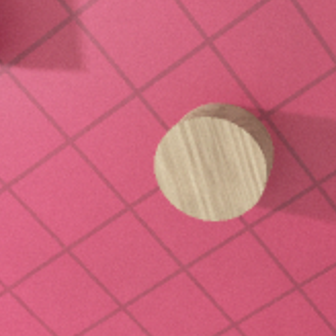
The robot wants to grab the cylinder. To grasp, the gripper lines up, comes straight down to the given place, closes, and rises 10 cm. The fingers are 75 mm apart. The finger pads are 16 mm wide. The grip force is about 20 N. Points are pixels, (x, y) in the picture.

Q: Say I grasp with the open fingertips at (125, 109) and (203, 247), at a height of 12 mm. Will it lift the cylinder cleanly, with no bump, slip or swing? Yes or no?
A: No
